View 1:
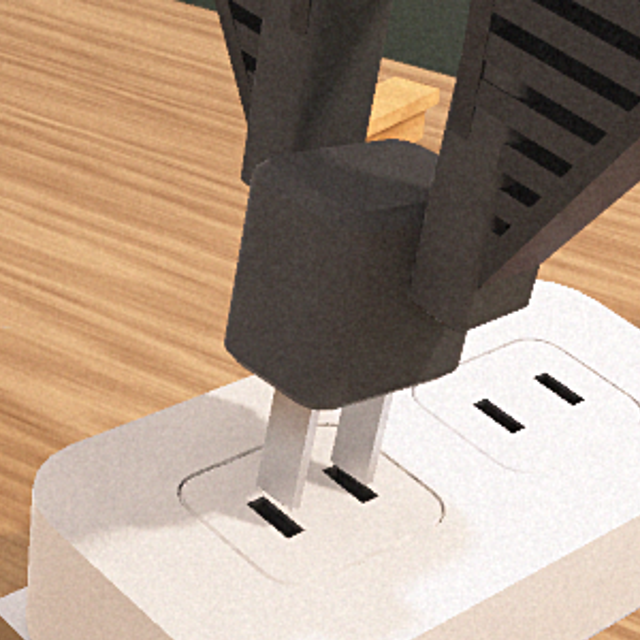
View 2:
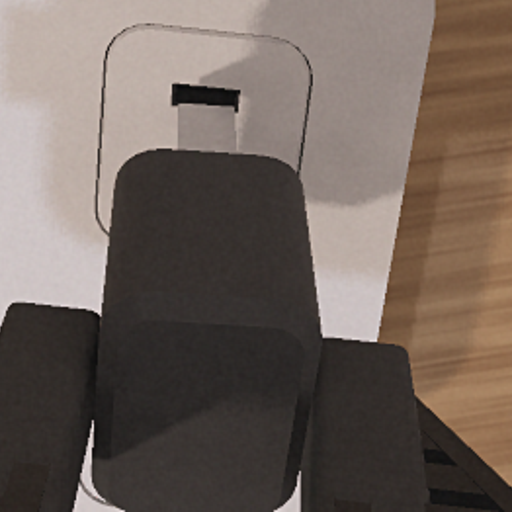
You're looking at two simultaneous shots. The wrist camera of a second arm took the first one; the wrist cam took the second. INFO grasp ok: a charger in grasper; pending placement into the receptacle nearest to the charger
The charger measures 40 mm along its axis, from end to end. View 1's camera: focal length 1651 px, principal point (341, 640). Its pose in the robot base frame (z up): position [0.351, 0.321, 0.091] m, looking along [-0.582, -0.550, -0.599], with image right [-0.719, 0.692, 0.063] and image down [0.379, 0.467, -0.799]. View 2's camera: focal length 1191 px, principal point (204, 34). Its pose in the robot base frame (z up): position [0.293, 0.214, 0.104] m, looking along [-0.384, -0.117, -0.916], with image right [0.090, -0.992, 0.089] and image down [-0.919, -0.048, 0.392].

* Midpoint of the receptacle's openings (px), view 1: (313, 499)
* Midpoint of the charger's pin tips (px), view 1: (314, 486)
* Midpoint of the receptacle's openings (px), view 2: (200, 147)
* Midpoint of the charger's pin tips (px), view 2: (201, 155)
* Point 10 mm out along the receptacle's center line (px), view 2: (194, 190)
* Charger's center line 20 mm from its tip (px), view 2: (201, 270)
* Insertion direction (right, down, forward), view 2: [0.06, -0.38, 0.92]
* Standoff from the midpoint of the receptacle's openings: 0.0020 m
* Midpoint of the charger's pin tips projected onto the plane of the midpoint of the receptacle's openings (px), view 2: (202, 147)
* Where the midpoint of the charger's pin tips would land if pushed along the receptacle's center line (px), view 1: (312, 498)
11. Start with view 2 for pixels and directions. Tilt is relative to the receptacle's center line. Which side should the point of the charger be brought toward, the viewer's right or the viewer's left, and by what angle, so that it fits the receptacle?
The viewer's right, 5°
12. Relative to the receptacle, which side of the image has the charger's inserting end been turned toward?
Left
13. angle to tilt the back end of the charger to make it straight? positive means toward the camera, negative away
+6°
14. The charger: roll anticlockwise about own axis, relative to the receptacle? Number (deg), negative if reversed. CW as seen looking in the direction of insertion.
0
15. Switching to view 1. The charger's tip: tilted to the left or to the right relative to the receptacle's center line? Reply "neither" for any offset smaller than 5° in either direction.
neither
